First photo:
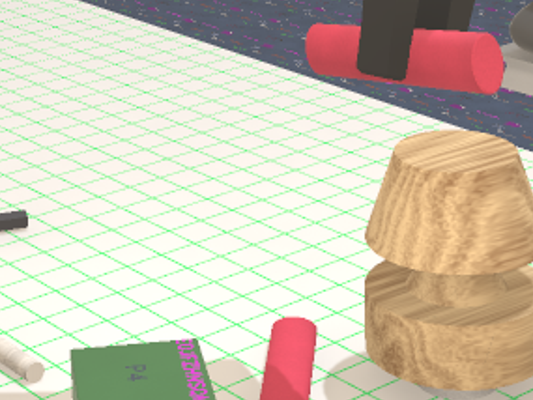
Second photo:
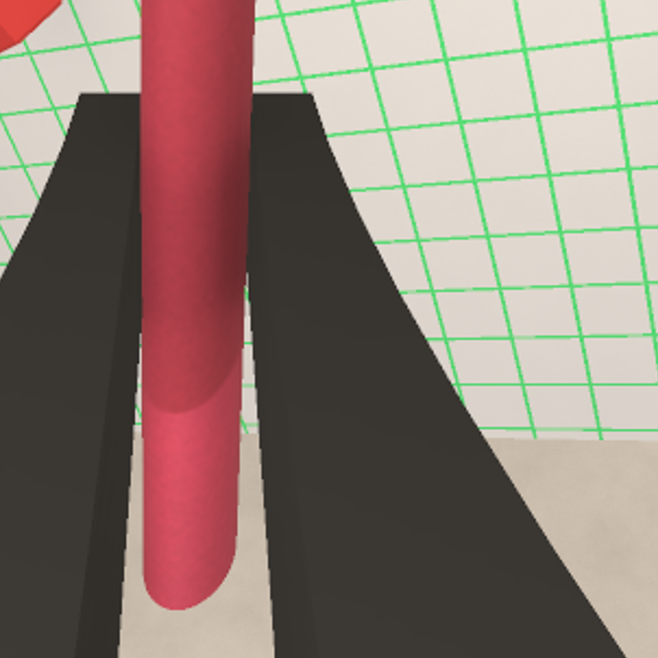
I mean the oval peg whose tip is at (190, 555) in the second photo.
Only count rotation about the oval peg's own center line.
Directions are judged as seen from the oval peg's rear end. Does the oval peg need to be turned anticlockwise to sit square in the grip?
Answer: Yes

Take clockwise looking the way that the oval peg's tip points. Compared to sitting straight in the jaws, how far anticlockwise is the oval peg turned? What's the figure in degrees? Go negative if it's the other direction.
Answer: -16

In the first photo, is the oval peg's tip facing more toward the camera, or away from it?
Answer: Toward

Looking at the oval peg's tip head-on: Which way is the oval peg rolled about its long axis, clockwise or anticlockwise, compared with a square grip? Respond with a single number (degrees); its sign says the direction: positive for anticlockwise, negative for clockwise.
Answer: +16

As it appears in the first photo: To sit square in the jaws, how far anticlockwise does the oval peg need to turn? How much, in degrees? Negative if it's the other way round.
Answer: -16

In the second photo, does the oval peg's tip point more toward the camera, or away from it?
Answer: Away
